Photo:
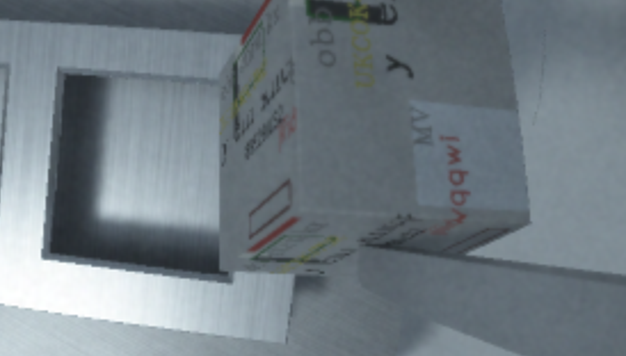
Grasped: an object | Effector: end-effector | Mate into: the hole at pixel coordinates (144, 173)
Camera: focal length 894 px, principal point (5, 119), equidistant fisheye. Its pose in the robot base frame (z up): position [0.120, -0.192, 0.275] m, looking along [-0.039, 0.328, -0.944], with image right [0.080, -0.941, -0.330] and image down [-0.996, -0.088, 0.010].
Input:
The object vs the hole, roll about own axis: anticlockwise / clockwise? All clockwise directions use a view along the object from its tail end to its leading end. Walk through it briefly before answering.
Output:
Across its leading end, its midline runs from (310, 86) to (317, 273)
Matched to the hole, that would run from (316, 87) to (310, 273)
So it's rolled about 4° anticlockwise
Answer: Anticlockwise

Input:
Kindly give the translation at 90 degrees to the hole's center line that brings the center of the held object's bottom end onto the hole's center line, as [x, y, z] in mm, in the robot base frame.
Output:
[-4.3, 38.0, 0.0]

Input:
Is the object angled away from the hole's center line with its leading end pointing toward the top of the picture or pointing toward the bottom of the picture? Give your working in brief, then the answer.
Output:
Leading end at (314, 176)
30 mm back along its center line: (374, 125)
If it were straight, that would be at (316, 189)
The difference has a component of 63.2 px toward the top of the picture
At about 5.9 px/mm, that's 63.2 / 5.9 = 10.7 mm
Its tail end leans asin(10.7 / 30) = 21° that way, so its leading end points toward the bottom of the picture
Answer: Down

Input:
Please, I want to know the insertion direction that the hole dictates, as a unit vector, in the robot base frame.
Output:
[0.00, 0.00, -1.00]

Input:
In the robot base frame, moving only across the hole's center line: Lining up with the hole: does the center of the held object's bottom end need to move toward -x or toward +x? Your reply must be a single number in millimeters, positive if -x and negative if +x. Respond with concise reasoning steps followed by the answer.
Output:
Move to the right ≈ -38.2 mm, along [0.08, -1.00, 0.00]
Move toward the bottom of the picture ≈ 1.1 mm, along [-1.00, -0.08, 0.00]
x: -38.2 × 0.08 + 1.1 × -1.0 = -4.2 mm
Answer: +4.2

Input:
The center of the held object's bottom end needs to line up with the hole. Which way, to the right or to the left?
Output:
Left

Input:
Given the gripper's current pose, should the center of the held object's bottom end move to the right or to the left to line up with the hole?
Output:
Left

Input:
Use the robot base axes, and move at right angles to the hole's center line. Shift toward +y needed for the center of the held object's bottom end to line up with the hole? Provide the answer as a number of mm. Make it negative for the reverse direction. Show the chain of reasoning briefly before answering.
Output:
Move to the right ≈ -38.2 mm, along [0.08, -1.00, 0.00]
Move toward the bottom of the picture ≈ 1.1 mm, along [-1.00, -0.08, 0.00]
y: -38.2 × -1.0 + 1.1 × -0.08 = 38.1 mm
Answer: +38.1

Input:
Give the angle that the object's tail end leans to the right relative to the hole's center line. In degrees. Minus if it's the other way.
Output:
+20
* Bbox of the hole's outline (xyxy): [47, 73, 246, 277]
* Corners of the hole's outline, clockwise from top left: (62, 73), (246, 87), (227, 277), (47, 254)

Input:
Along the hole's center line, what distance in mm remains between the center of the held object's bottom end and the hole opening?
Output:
Can't tell exactly from nearly end-on: about 11 to 32 mm. A side view would help.
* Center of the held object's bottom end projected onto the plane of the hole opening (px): (314, 171)
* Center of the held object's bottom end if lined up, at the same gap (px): (130, 179)
